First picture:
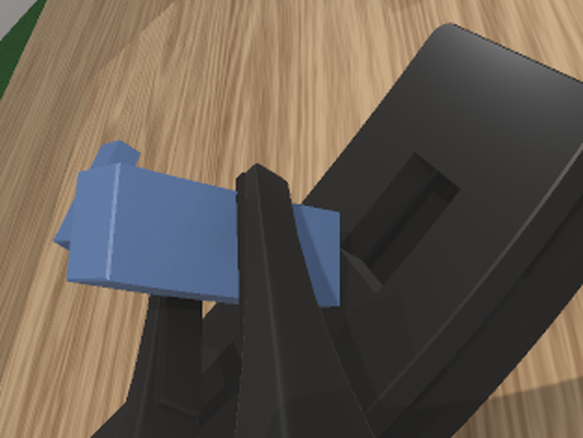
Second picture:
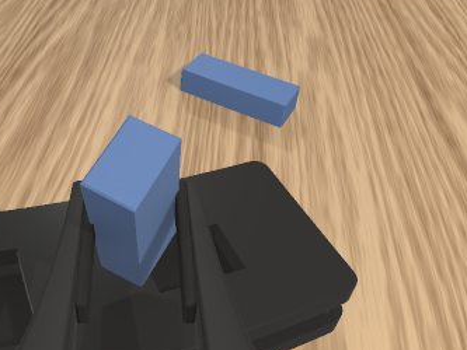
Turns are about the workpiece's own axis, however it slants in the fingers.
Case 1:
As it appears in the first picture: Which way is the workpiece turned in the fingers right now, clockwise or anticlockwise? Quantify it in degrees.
clockwise, 30 degrees
